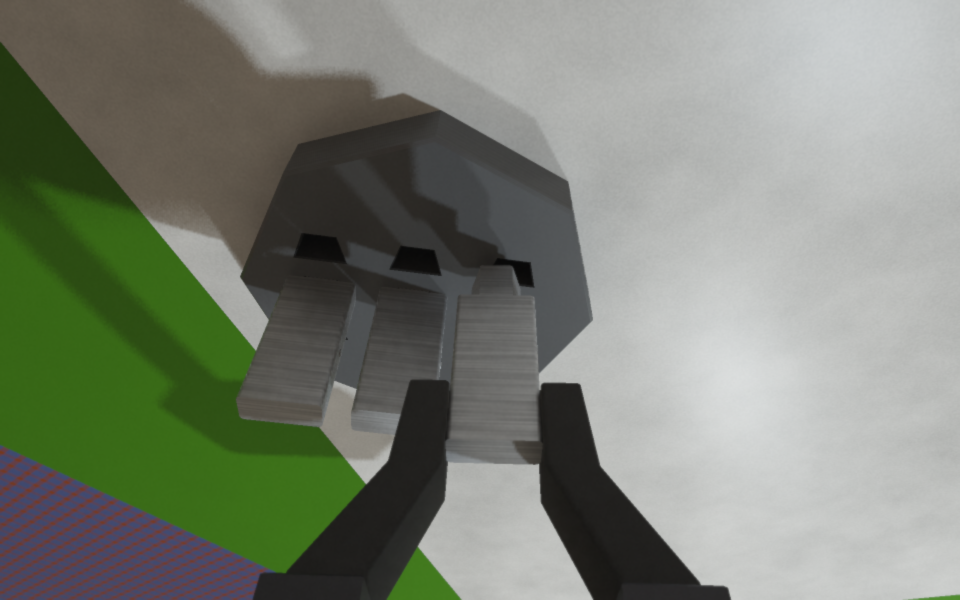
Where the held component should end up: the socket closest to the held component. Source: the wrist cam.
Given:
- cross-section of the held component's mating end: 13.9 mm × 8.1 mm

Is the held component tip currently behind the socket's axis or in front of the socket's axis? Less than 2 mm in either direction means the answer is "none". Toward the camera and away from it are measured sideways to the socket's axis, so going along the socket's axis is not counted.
none
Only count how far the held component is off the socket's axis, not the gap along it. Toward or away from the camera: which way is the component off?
Toward the camera
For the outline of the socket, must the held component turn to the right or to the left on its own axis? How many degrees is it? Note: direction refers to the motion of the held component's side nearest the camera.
Right, 8°
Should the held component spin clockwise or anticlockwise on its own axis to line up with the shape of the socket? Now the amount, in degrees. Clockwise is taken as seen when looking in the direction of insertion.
Clockwise, 8°
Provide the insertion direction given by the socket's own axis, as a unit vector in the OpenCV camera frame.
[0.03, -0.67, 0.74]
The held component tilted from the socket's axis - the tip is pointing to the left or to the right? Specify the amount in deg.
0°
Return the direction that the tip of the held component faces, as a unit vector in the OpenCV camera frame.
[0.03, -0.67, 0.74]
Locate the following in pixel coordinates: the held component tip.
(496, 276)
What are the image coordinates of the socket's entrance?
(511, 272)
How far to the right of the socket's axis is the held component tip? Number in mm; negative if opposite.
-4.2
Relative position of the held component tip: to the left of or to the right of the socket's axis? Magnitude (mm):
Left, 4.2 mm
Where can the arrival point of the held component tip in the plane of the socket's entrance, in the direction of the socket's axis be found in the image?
(496, 268)
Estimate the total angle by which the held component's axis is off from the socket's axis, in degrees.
0°
